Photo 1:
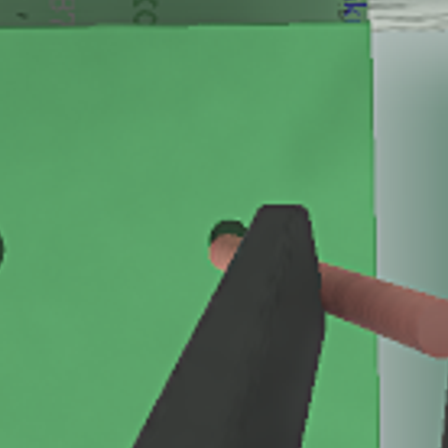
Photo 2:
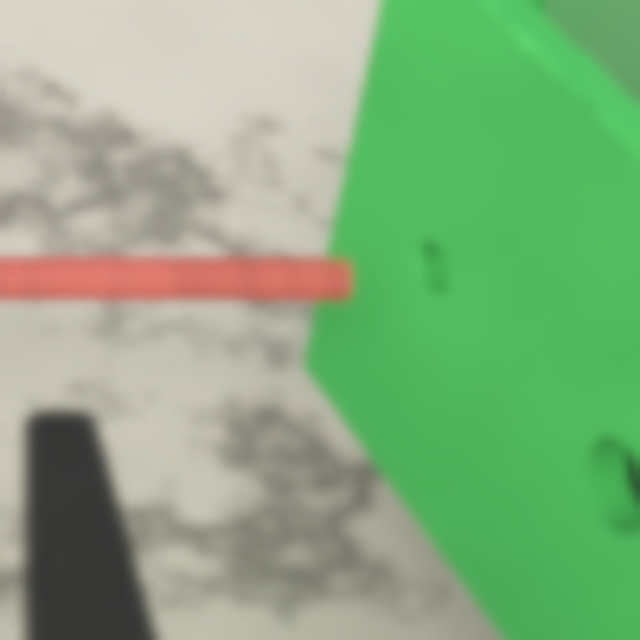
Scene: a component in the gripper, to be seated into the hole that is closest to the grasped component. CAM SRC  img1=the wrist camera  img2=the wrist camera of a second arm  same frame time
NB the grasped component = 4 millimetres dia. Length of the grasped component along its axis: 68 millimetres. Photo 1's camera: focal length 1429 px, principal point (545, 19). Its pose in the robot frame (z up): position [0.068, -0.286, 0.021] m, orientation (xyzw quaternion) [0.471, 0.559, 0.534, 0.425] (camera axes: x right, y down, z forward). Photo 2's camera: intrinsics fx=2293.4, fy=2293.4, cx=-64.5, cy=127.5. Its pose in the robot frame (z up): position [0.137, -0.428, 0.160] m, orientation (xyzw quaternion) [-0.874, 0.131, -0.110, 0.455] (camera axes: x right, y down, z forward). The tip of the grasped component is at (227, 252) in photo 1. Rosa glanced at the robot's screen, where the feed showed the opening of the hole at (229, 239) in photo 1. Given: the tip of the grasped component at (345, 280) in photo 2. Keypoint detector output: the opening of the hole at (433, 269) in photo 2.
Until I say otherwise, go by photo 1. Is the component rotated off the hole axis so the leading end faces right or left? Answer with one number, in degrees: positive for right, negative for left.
-15
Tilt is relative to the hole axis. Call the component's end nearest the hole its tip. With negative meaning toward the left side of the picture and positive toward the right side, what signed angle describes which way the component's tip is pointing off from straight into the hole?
-15°
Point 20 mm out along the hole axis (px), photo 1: (223, 254)
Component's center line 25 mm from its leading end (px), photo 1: (284, 272)
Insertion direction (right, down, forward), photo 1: [-0.18, 0.07, 0.98]
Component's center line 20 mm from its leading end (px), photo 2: (127, 279)
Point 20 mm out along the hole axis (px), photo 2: (237, 304)
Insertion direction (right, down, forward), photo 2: [0.94, -0.14, 0.32]
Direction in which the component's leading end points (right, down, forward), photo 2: [0.99, 0.01, 0.12]
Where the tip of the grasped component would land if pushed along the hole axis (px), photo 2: (434, 263)
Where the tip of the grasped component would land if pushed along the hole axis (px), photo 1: (229, 245)
